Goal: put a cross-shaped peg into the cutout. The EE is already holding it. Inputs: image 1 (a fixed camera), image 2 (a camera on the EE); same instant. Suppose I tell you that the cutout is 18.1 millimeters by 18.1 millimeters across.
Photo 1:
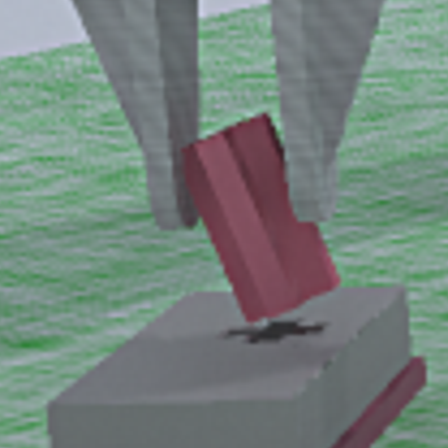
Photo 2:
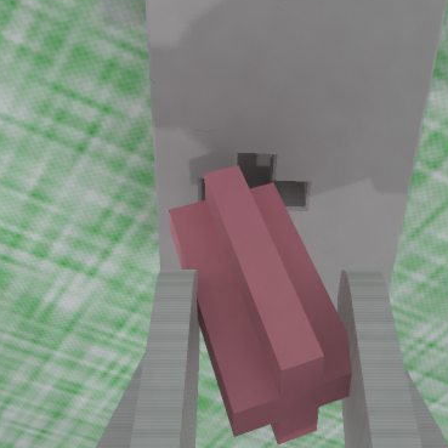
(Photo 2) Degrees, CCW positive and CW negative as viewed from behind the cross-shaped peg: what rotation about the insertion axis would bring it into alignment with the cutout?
-1.7°
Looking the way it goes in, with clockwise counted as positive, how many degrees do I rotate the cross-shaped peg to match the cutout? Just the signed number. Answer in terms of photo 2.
+1.7
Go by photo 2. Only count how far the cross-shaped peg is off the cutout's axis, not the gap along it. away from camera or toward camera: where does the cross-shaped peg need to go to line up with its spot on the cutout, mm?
away from camera, 2 mm
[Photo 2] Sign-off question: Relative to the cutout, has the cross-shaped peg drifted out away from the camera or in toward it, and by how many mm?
In toward the camera, 2 mm
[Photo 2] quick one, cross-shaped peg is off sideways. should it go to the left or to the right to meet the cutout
to the right
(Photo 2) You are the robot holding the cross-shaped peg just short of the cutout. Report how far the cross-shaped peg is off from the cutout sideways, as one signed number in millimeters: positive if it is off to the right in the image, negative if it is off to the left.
-5 mm
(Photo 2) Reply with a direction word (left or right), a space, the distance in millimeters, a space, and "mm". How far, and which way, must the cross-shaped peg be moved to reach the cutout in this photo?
right 5 mm
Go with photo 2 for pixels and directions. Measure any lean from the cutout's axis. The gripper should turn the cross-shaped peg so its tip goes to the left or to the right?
So the tip goes to the right.
